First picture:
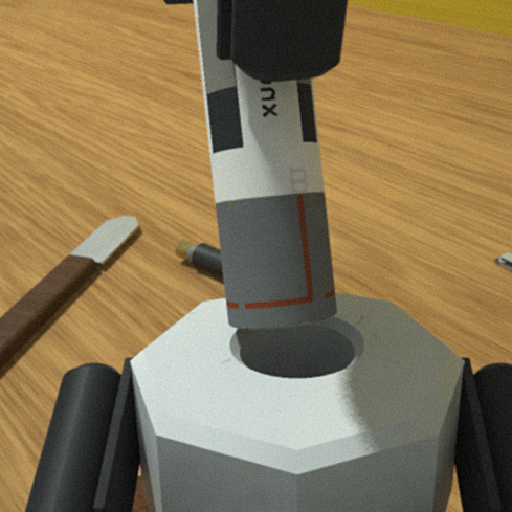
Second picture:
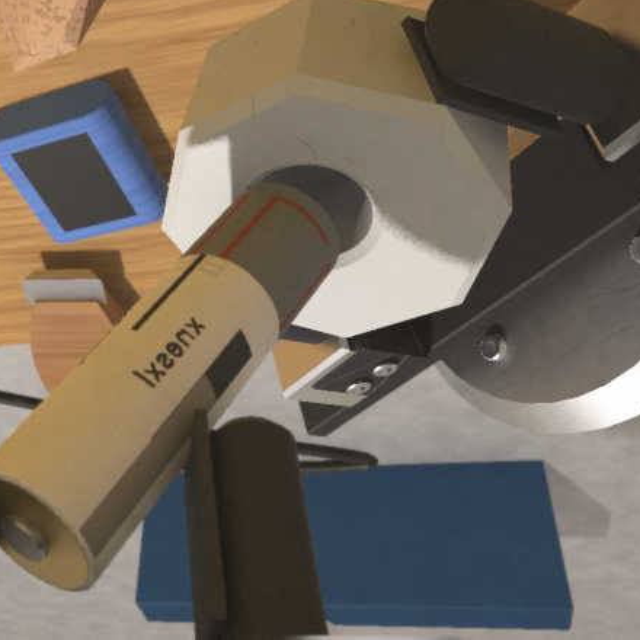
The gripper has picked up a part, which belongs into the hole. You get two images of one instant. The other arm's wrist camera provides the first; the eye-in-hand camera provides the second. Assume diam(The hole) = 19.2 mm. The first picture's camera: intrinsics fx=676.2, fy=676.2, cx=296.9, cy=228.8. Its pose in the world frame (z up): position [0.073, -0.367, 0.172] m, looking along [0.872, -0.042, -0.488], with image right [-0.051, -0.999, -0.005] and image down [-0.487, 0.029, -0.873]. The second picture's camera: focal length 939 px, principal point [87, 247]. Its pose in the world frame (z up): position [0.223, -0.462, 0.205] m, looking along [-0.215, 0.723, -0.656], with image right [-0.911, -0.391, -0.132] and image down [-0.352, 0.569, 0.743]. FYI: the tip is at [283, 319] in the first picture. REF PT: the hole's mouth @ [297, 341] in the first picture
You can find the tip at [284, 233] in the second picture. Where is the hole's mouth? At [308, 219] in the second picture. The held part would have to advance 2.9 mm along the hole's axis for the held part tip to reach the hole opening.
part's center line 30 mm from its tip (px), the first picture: [264, 140]
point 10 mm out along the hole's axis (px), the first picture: [297, 286]
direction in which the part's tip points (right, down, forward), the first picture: [0.11, 0.99, 0.02]
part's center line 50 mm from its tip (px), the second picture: [103, 445]
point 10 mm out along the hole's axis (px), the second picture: [301, 263]
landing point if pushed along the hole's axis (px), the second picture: [287, 220]
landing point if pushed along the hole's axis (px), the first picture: [283, 334]

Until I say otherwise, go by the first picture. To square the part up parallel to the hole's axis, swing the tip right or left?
left

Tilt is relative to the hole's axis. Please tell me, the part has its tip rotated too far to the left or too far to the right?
Too far to the right.

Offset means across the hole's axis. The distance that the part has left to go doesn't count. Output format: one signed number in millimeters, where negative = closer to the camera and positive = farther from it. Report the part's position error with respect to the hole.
2.4

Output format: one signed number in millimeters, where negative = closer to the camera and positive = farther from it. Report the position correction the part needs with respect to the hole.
-2.4

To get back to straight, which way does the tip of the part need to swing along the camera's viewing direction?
Away from the camera

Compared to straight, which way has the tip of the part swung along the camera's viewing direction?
Toward the camera
